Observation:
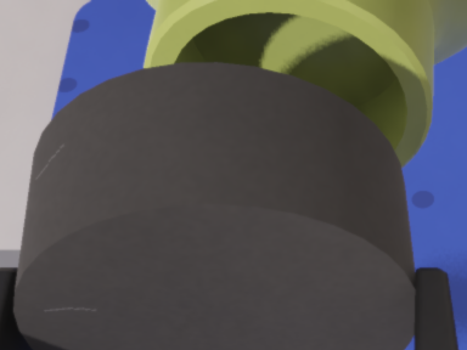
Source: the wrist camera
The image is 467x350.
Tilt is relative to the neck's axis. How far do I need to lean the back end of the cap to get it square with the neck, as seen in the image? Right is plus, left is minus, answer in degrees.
-6.8°
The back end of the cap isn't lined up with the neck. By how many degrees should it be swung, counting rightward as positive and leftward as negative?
-6.8°
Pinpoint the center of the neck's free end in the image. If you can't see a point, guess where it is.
[290, 108]
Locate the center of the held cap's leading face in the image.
[228, 197]
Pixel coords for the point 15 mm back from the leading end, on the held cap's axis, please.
[227, 319]
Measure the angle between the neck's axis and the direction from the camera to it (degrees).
45.9°
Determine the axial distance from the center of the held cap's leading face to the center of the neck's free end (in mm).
12.7 mm
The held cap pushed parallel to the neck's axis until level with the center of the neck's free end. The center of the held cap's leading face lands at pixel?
[242, 108]
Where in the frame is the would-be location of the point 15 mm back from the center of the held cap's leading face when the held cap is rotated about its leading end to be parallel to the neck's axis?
[208, 319]
